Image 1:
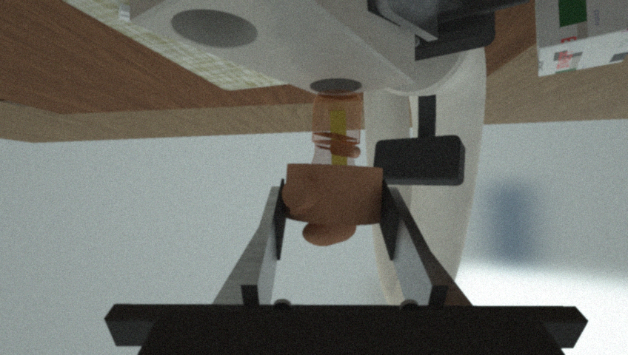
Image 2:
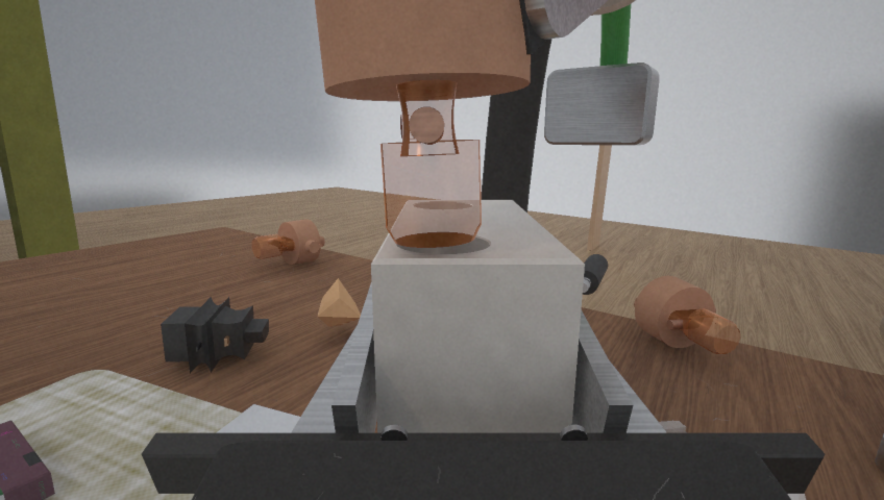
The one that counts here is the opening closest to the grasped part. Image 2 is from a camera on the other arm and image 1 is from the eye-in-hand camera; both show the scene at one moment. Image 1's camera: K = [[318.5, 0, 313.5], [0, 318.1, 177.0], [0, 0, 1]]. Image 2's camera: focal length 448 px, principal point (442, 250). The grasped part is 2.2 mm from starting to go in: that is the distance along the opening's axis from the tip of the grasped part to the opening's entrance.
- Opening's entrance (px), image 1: (335, 86)
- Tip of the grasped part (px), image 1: (337, 94)
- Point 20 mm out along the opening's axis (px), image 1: (335, 129)
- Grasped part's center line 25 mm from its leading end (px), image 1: (335, 146)
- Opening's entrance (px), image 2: (443, 242)
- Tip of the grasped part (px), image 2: (434, 239)
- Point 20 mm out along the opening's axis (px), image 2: (443, 163)
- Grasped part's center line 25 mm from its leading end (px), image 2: (429, 133)
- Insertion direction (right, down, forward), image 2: [0.00, 0.97, 0.24]
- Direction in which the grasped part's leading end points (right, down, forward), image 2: [0.04, 0.98, 0.22]
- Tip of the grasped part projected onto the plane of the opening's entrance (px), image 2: (434, 248)
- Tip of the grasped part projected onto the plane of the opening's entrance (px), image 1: (338, 90)
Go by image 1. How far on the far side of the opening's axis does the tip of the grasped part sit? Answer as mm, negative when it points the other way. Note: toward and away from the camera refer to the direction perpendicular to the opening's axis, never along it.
6.4
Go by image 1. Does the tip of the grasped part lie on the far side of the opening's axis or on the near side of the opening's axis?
Far side
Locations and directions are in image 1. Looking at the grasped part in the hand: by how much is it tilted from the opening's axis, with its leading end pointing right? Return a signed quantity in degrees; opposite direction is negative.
3
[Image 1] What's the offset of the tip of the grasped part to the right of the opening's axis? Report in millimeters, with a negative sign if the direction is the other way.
1.2
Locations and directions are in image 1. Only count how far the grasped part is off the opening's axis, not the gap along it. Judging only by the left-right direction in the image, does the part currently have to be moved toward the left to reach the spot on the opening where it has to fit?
Yes
